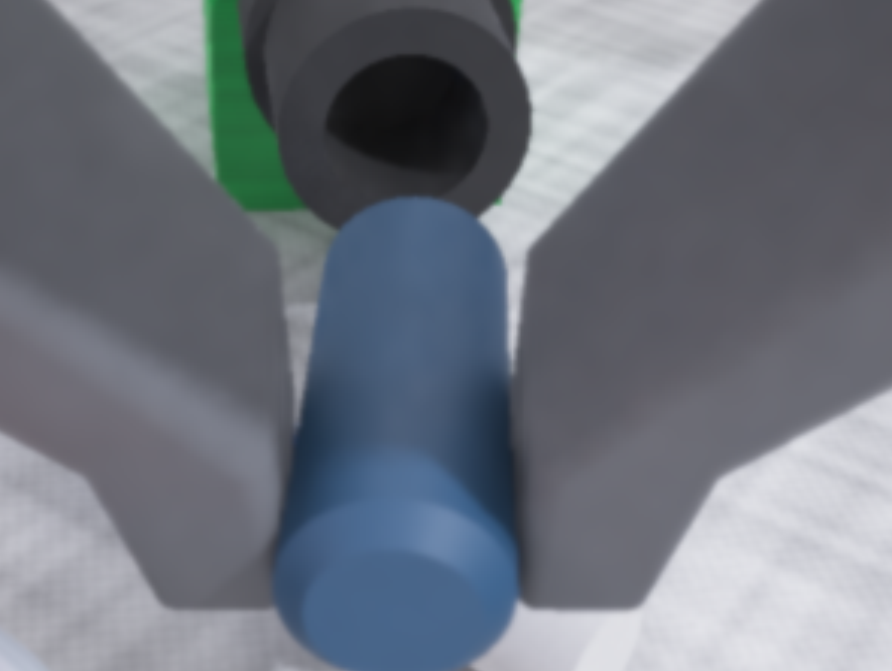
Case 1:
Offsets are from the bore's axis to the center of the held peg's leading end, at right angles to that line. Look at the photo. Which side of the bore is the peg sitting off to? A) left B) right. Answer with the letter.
A

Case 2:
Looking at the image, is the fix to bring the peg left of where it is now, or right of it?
The fix is to bring it right.

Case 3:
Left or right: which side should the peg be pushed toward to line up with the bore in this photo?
right

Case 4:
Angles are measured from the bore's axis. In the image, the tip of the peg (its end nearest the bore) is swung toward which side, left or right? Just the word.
right

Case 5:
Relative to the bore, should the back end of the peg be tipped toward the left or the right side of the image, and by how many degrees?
Toward the right side, 9 degrees

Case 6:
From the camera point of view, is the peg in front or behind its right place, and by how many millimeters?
Behind, 1.0 mm

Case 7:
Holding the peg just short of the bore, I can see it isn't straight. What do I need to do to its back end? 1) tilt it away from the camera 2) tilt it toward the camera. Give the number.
1
